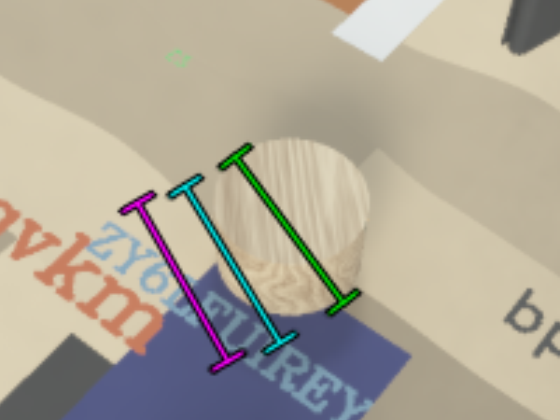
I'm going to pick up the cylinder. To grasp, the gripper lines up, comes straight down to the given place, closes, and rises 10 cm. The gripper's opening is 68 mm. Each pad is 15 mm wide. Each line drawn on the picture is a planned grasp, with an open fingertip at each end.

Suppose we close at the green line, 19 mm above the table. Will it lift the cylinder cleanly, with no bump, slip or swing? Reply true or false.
true
